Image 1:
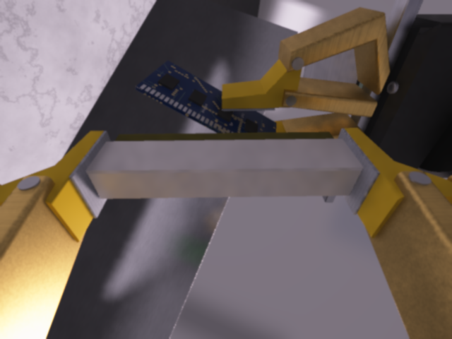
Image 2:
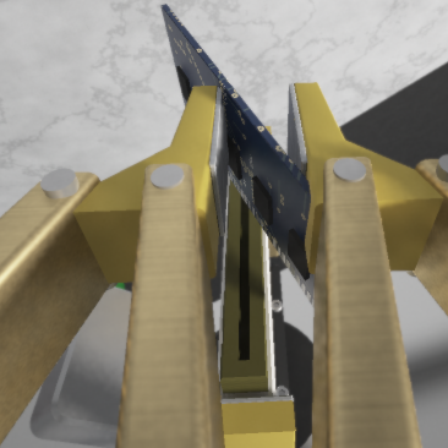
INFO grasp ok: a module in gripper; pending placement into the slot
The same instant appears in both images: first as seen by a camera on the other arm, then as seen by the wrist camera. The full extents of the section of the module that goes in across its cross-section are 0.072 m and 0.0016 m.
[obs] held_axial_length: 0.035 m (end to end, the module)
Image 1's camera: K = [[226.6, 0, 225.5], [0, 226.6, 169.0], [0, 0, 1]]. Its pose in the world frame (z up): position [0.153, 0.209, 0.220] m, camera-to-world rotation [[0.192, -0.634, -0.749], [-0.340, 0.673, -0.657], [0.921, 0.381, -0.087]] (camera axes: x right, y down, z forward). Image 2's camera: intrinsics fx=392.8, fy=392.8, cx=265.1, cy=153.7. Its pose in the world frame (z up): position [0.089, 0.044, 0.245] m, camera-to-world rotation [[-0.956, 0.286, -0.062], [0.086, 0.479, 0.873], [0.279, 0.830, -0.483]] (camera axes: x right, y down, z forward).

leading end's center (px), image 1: (217, 132)
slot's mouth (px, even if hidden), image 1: (224, 142)
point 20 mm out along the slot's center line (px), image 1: (224, 118)
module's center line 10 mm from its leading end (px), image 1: (222, 120)
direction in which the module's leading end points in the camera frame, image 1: [-0.16, 0.65, -0.75]
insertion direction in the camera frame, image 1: [0.01, 0.65, -0.76]
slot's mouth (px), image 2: (244, 217)
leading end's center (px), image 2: (241, 191)
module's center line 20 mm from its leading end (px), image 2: (235, 140)
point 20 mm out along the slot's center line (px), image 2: (240, 161)
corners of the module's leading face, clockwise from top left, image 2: (187, 112), (192, 110), (321, 306), (314, 310)
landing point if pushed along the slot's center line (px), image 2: (243, 210)
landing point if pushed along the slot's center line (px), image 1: (217, 141)

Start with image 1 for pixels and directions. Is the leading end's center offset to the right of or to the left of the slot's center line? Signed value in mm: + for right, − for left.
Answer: -2.7

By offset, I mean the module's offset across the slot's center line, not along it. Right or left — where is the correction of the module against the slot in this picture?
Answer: Right

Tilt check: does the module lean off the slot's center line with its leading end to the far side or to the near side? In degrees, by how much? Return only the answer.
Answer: far side, 1 degree

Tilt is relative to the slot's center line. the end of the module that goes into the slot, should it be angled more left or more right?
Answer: right

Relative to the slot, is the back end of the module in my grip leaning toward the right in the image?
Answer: Yes

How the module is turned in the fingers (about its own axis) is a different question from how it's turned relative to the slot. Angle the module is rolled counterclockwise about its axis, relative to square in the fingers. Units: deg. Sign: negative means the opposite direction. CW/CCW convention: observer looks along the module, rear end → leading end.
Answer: +28

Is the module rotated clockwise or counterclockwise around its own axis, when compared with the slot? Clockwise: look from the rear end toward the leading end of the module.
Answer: counterclockwise

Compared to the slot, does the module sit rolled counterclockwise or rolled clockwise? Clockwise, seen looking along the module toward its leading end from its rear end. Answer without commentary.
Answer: counterclockwise
